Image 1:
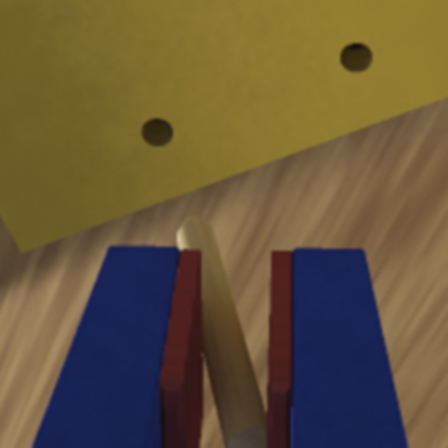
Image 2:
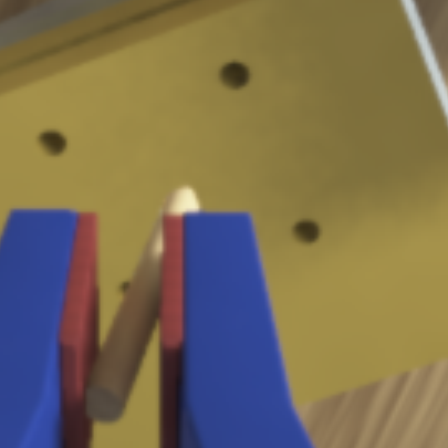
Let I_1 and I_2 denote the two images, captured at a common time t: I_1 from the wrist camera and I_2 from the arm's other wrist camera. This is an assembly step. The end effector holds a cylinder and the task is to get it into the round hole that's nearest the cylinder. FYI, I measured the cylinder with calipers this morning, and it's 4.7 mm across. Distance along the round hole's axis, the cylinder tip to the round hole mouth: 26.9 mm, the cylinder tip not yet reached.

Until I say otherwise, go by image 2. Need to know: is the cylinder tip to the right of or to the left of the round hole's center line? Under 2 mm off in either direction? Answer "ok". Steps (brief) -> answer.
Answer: Tip at [186, 193], round hole at [234, 75]
Gap along the axis ≈ 26.9 mm
Pushed straight in, it lands at [185, 92]
Its miss has a component of 49.5 px left
Scale that way ≈ 6.12 px/mm
Offset = 49.5 / 6.12 = 8.1 mm
Answer: Left
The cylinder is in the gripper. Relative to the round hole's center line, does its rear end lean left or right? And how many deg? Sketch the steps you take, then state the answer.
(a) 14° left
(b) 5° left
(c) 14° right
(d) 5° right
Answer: Tip at [186, 193]
30 mm back along its center line: [120, 357]
If it were straight, that would be at [187, 364]
The difference has a component of 67.2 px left
At about 9.22 px/mm, that's 67.2 / 9.22 = 7.3 mm
Its rear end leans asin(7.3 / 30) = 14° that way, so its tip points right
Answer: a
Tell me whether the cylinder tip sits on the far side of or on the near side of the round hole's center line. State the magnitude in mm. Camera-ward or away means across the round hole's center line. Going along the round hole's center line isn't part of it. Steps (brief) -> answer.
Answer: Image 2: tip at [186, 193], round hole at [234, 75]
Image 1: tip at [192, 222], round hole at [157, 132]
Let g be the gap along the axis, d the offset away from image 2's camera, and s the offset to the right in image 2
s ≈ -8.1 mm
In image 2 it looks 15.2 mm out along the axis: 0.49 g + 0.87 d + 0.04 s = 15.2
In image 1 it looks 10.0 mm out along the axis: 0.53 g - 0.81 d + 0.25 s = 10.0
Solving: g = 26.8 mm, d = 2.7 mm
Answer: Far side, 2.7 mm
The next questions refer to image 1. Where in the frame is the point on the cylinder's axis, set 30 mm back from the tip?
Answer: [237, 397]
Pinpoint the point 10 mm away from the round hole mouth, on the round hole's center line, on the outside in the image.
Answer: [148, 169]
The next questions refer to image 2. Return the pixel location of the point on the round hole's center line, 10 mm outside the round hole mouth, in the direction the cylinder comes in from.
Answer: [238, 108]
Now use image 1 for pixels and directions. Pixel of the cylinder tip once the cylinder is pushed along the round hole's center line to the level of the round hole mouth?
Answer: [208, 114]
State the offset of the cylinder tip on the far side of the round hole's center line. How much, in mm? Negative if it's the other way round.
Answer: -4.6
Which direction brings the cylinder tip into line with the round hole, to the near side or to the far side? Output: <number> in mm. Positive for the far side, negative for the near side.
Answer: +4.6
